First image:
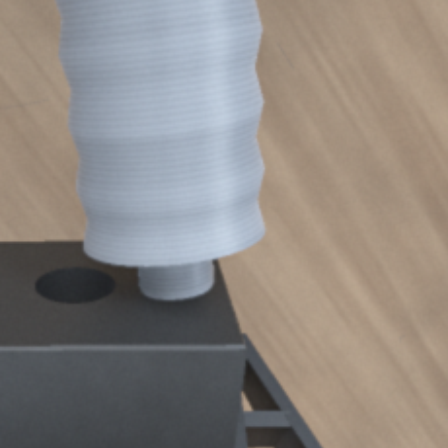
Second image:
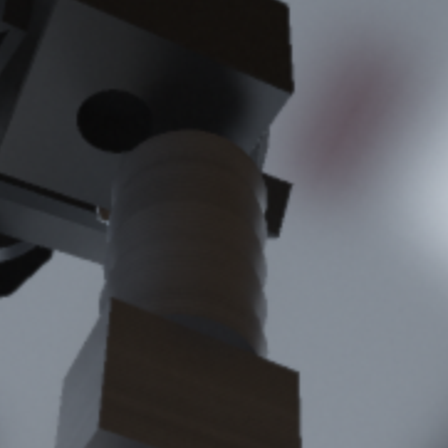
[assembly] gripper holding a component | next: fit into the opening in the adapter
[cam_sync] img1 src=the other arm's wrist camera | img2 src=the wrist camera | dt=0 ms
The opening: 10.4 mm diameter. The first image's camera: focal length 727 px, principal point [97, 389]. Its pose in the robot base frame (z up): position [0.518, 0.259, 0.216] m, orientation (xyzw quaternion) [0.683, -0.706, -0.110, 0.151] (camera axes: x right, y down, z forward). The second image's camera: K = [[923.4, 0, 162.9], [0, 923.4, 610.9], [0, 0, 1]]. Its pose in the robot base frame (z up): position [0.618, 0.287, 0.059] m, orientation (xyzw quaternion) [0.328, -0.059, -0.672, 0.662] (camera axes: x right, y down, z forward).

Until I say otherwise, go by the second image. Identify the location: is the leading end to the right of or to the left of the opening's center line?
Right
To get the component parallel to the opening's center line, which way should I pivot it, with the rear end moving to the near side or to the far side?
Far side
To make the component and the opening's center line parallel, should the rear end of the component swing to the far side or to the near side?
Far side
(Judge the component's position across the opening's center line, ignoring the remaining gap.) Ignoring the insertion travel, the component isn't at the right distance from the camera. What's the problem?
It's too far from the camera.
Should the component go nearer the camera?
Yes
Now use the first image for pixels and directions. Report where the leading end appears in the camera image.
[176, 286]
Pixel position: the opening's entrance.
[75, 284]
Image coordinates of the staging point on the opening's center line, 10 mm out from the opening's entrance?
[73, 209]
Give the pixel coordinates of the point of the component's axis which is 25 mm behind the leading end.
[160, 69]
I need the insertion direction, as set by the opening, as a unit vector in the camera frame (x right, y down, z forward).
[0.01, 0.82, 0.57]
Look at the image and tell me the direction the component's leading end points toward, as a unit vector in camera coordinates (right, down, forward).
[0.12, 0.88, 0.46]
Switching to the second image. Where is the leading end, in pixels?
[189, 172]
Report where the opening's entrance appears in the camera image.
[114, 122]
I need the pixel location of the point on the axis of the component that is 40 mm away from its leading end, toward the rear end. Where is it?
[179, 385]
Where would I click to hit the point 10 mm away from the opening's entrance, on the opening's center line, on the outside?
[113, 181]
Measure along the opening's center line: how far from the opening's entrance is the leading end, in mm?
0.9 mm
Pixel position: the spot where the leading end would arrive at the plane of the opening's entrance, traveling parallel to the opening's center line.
[189, 167]
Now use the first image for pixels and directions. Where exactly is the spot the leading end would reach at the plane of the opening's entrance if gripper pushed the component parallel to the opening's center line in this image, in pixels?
[176, 293]
